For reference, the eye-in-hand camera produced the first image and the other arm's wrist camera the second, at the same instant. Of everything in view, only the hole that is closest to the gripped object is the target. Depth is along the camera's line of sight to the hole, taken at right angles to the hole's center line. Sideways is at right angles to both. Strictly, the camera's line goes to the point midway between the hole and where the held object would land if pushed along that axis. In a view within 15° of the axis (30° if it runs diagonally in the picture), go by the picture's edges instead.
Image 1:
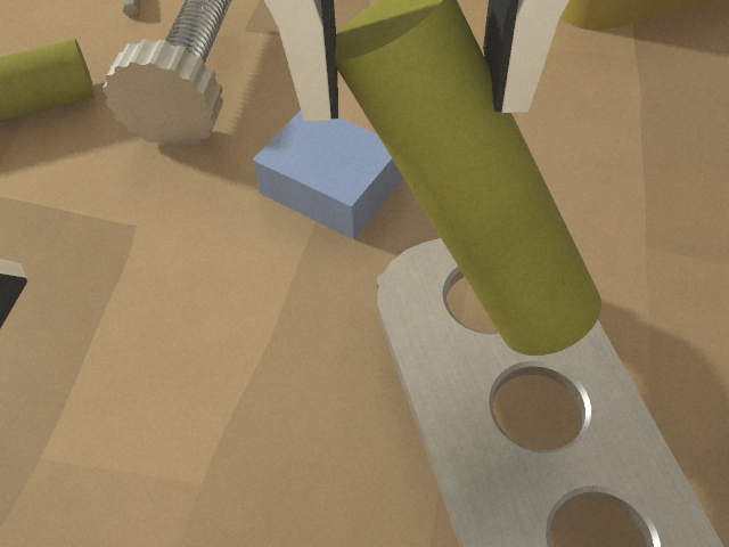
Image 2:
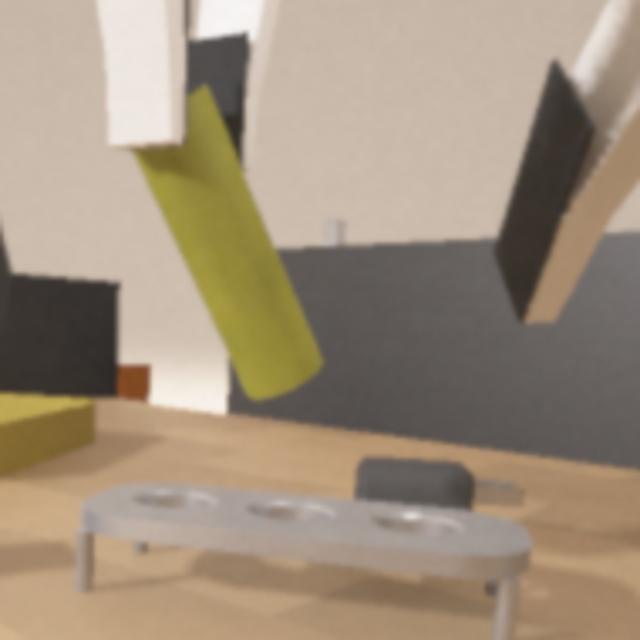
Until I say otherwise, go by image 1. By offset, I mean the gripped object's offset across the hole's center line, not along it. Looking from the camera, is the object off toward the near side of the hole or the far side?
Far side

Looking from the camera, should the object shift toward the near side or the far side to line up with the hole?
Near side

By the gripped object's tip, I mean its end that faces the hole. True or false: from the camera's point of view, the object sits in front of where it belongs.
False

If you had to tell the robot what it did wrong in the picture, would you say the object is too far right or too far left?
I'd say it's too far left.

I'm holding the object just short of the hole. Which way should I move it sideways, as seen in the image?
Right.

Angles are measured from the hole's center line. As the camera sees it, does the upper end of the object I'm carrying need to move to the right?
Yes

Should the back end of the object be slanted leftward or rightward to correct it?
It should be slanted rightward.

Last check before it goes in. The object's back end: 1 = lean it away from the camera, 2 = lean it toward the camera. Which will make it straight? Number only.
2

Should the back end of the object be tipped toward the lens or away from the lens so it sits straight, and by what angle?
Toward the lens, 3°

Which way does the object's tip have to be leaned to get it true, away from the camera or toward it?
Away
